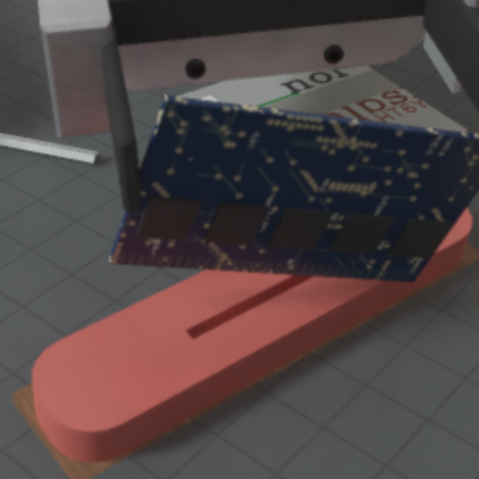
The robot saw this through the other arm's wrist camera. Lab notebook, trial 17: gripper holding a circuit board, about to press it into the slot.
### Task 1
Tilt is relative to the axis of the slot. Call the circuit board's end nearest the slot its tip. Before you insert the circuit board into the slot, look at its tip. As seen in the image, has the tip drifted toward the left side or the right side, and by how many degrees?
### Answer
The left side, 14 degrees
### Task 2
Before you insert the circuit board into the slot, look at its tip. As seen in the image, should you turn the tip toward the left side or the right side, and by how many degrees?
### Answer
The right side, 14 degrees
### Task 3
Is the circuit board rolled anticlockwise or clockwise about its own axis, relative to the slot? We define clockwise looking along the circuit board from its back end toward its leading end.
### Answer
Clockwise
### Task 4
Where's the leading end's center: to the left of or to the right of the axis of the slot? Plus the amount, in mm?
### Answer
11 mm left
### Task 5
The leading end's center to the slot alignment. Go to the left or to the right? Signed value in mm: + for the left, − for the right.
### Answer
-11
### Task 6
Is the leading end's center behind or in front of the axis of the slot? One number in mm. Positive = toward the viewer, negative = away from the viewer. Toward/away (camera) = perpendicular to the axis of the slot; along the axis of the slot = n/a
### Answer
11
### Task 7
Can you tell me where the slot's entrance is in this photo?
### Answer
(318, 268)
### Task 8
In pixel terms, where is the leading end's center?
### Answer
(269, 271)
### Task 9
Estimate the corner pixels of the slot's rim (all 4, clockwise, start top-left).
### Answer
(185, 330), (425, 207), (434, 214), (193, 339)
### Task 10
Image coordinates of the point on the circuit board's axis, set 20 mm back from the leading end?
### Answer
(302, 210)
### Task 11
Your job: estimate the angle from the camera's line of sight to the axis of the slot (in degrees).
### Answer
44
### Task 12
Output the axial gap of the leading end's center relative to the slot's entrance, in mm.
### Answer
8
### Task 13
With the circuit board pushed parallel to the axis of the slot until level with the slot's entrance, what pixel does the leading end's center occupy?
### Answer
(266, 296)
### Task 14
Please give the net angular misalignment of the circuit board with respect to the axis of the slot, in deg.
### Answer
14
